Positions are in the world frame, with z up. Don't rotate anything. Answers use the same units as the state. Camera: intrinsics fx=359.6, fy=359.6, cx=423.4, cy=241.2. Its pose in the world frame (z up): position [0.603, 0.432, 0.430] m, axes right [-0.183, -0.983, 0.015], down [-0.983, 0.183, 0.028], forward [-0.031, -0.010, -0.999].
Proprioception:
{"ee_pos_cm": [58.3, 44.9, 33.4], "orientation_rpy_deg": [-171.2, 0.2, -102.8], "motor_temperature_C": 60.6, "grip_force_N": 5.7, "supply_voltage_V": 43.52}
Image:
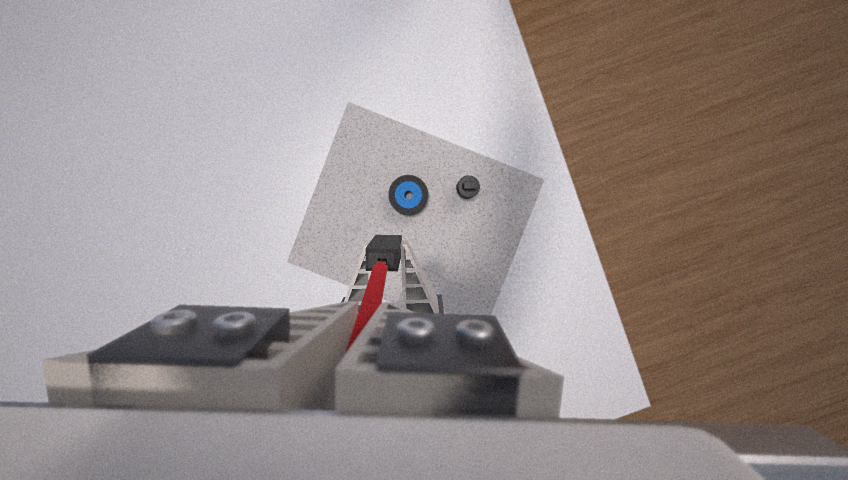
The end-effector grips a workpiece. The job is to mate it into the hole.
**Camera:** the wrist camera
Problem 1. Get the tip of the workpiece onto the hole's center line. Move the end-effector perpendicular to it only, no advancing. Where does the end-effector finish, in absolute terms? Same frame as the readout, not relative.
[58.3, 44.9, 33.4]

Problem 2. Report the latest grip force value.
5.7 N
